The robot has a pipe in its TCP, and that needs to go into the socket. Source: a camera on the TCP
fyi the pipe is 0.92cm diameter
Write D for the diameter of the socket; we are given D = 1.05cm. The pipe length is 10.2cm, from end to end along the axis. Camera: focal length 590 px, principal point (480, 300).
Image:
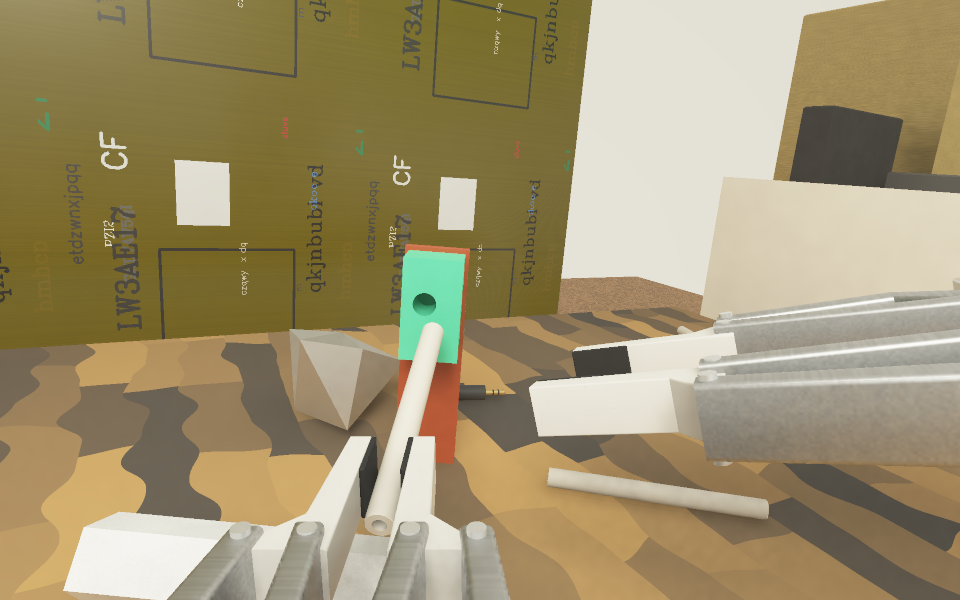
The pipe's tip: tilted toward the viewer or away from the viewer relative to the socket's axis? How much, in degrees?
toward, 17 deg
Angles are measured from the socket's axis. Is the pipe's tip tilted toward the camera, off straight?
Yes.
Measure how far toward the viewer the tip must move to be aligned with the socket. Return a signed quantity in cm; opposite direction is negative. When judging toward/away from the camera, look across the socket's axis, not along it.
0.75
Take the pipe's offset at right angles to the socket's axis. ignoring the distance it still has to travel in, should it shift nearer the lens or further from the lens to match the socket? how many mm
nearer the lens, 7.5 mm
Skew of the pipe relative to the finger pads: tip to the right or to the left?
right
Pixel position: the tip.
(433, 331)
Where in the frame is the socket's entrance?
(424, 304)
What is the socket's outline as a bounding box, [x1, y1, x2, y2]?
[412, 293, 436, 315]
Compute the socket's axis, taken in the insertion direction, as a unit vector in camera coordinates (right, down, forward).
[0.00, -0.23, 0.97]
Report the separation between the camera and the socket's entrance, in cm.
26.4 cm
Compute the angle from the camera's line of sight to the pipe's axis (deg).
34 deg
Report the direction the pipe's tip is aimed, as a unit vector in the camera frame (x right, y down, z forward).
[0.08, -0.49, 0.87]
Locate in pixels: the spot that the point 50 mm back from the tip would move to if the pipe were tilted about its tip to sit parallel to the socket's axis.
(422, 371)
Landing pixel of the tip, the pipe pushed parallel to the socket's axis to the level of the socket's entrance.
(434, 324)
